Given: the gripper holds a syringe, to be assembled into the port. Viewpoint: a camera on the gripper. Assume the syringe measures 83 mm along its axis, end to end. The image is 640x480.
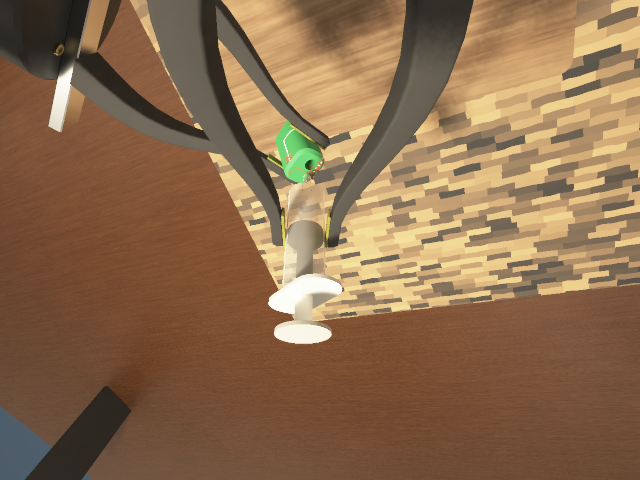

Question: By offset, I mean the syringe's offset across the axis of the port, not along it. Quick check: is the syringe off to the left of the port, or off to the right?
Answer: It's off to the left.

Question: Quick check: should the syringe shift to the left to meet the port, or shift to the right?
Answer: It should shift to the right.

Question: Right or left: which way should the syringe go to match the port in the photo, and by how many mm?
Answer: Right, 4.1 mm

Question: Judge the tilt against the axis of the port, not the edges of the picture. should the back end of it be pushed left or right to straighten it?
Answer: right

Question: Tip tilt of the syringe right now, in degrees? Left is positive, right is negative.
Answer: -15°

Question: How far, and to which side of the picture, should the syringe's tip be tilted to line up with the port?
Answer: 15° to the left

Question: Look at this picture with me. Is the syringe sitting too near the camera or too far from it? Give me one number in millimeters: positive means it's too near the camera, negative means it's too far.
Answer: -4.6 mm
